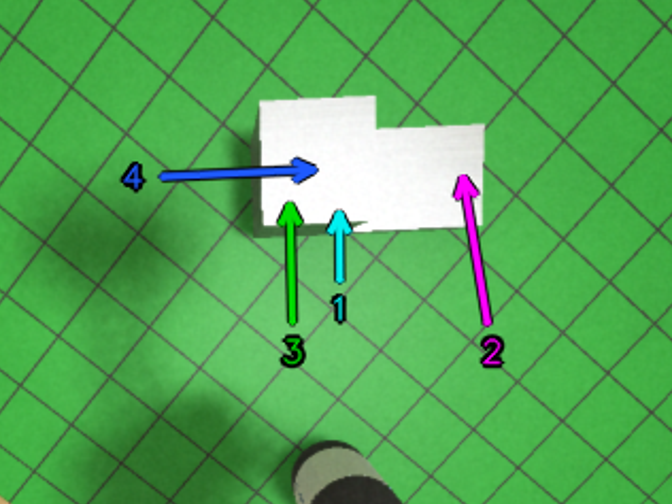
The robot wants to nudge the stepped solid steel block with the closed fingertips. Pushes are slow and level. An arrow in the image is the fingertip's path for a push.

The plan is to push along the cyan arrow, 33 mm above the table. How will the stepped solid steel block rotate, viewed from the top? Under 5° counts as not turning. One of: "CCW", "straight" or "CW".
straight
